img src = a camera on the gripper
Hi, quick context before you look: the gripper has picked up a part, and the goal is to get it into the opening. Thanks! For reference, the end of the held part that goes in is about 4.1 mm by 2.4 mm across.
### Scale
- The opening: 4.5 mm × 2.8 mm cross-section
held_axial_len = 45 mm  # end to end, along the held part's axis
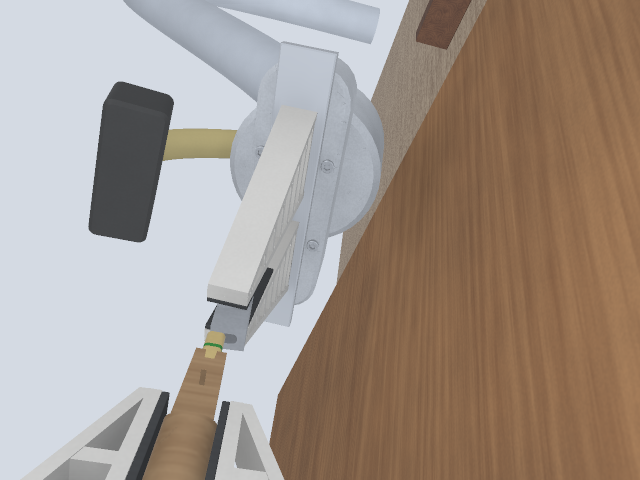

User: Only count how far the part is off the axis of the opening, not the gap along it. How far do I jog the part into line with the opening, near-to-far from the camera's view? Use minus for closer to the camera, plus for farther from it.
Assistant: +2.4 mm
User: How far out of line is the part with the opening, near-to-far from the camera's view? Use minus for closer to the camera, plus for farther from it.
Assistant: -2.4 mm
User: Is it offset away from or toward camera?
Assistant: Toward
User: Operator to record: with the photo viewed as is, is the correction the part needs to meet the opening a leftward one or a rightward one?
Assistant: Rightward
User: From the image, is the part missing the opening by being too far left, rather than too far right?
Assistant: Yes
